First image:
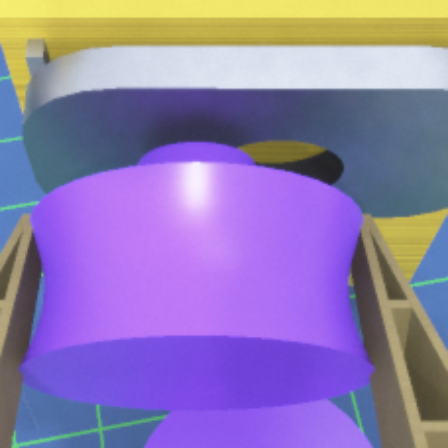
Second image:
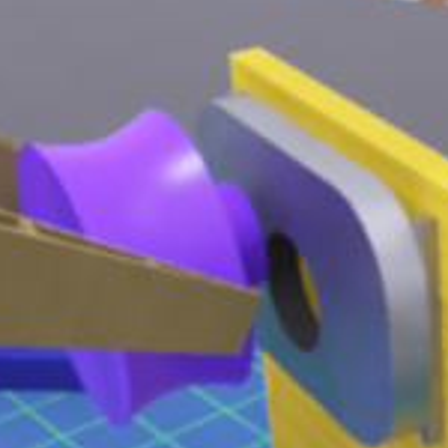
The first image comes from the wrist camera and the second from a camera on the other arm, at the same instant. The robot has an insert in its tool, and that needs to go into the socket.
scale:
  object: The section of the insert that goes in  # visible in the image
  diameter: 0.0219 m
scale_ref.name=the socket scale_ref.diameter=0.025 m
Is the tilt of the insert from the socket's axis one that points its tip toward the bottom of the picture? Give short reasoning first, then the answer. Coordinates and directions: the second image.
Tip at (244, 234)
10 mm back along its center line: (199, 248)
If it were straight, that would be at (199, 246)
The difference has a component of 2.1 px toward the bottom of the picture
At about 5.04 px/mm, that's 2.1 / 5.04 = 0.4 mm
Its tail end leans asin(0.4 / 10) = 2° that way, so its tip points toward the top of the picture
Answer: no
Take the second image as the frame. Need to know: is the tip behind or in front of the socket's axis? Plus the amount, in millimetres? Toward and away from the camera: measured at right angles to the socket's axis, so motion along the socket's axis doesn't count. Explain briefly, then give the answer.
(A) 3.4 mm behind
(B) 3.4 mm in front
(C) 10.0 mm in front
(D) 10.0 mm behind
The second image: tip at (244, 234), socket at (291, 292)
The first image: tip at (196, 166), socket at (276, 171)
Let g be the gap along the axis, d the offset away from the second image's camera, and s the offset downward in the second image
s ≈ -13.5 mm
In the second image it looks 5.9 mm out along the axis: 0.93 g + 0.35 d + 0.01 s = 5.9
In the first image it looks -14.3 mm across the axis (right is positive): -0.93 d + 0.37 s = -14.3
Solving: g = 2.7 mm, d = 10.0 mm
Answer: D
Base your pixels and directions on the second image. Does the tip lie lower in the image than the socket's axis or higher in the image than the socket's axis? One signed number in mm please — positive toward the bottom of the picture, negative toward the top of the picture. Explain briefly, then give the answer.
Tip at (244, 234), socket at (291, 292)
Gap along the axis ≈ 2.7 mm
Pushed straight in, it lands at (256, 231)
Its miss has a component of 67.6 px toward the top of the picture
Scale that way ≈ 5.01 px/mm
Offset = 67.6 / 5.01 = 13.5 mm
Answer: -13.5
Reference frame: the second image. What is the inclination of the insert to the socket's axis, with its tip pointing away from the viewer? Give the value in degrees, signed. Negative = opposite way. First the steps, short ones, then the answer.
If it were straight, the insert would be seen about 70° from end-on
It's seen about 71° from end-on
Its tail end leans 71 - 70 = 1° away from the viewer, so its tip points toward the viewer
Answer: -1
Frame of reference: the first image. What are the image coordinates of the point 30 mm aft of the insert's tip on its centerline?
(196, 334)
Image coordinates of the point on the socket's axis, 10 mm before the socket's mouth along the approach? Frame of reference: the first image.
(278, 221)
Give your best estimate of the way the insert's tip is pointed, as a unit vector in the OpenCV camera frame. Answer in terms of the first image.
[0.00, -0.88, 0.47]
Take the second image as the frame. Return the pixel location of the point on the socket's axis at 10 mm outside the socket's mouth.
(245, 305)
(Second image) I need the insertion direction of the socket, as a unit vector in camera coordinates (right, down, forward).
[0.88, -0.30, 0.37]
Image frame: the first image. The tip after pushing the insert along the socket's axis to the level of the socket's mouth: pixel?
(196, 153)
